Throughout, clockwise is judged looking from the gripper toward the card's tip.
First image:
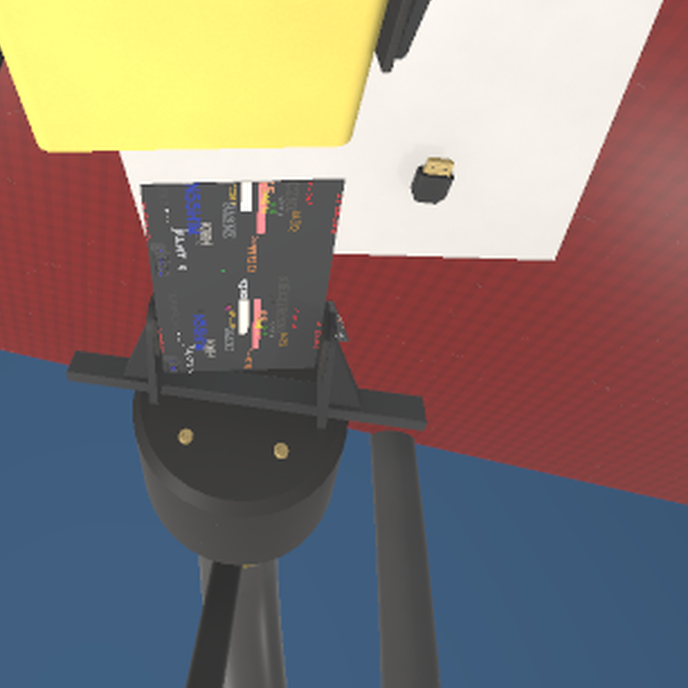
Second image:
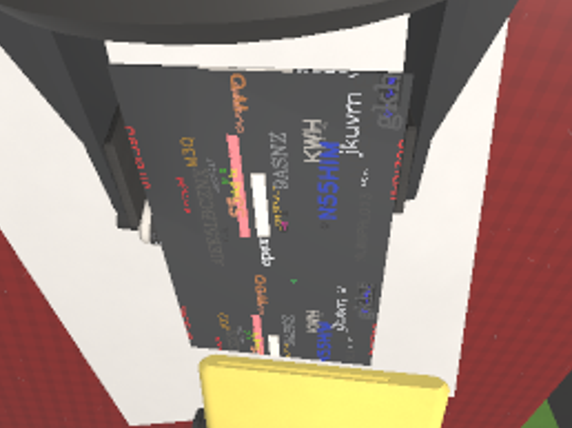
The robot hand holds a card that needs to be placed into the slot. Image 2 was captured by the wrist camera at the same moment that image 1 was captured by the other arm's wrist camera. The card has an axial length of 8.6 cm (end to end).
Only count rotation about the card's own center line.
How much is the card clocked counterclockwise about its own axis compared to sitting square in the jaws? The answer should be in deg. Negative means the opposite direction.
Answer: -10
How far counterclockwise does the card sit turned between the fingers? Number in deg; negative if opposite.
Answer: -10
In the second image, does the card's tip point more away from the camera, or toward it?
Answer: away
